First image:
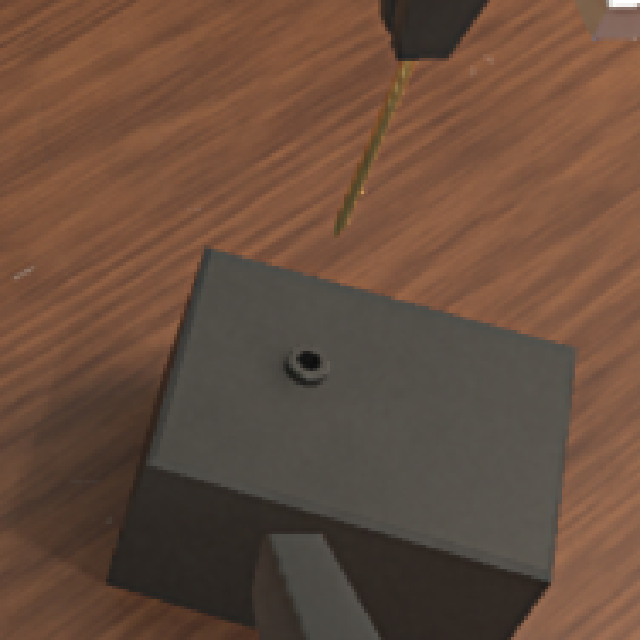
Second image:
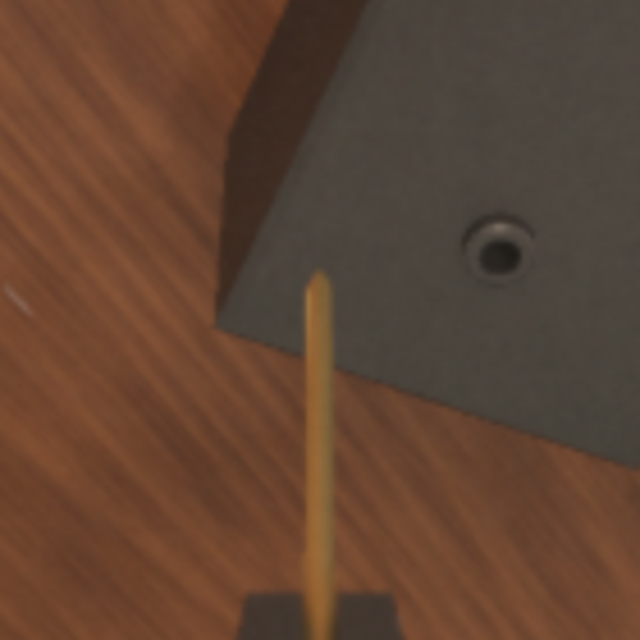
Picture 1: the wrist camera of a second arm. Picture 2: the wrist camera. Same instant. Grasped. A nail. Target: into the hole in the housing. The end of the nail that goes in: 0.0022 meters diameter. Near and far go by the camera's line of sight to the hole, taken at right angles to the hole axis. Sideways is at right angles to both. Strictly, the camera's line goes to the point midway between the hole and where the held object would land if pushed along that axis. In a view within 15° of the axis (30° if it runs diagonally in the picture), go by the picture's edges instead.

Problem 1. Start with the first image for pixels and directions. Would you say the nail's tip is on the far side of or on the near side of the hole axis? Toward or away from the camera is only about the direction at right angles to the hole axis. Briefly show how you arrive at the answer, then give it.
The first image: tip at (334, 237), hole at (309, 360)
The second image: tip at (319, 270), hole at (500, 257)
Let g be the gap along the axis, d the offset away from the first image's camera, and s the offset to the right in the first image
s ≈ -4.0 mm
In the first image it looks 20.3 mm out along the axis: 0.65 g + 0.76 d + 0.01 s = 20.3
In the second image it looks -1.0 mm out along the axis: 0.56 g - 0.53 d - 0.64 s = -1.0
Solving: g = 10.5 mm, d = 17.8 mm
=> Far side
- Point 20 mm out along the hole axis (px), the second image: (516, 383)
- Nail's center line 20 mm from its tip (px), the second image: (319, 406)
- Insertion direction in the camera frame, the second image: [0.00, -0.63, 0.77]
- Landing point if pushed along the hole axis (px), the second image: (319, 207)
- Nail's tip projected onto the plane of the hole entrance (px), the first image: (317, 278)
